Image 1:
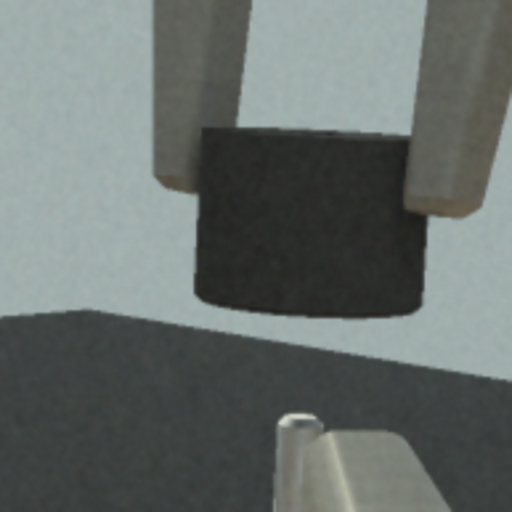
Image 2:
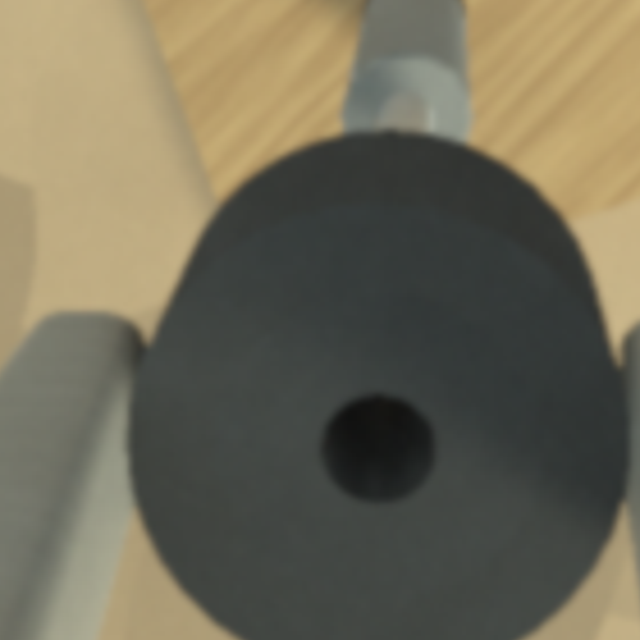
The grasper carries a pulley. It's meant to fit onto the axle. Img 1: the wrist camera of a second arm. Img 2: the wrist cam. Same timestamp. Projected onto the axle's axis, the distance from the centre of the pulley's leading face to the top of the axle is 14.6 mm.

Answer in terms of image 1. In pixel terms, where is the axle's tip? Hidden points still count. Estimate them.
[301, 416]

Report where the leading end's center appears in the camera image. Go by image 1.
[307, 304]

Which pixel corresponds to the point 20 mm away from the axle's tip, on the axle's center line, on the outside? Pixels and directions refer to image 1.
[309, 262]

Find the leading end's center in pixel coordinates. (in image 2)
[388, 336]

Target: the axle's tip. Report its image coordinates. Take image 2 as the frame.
[393, 278]

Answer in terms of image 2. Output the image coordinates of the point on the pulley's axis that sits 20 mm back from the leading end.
[379, 438]

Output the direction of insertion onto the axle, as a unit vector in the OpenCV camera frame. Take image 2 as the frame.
[0.01, -0.21, 0.98]

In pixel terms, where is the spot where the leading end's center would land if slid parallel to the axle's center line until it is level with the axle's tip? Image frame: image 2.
[393, 278]

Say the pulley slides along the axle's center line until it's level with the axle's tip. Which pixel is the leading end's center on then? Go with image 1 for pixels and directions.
[301, 416]
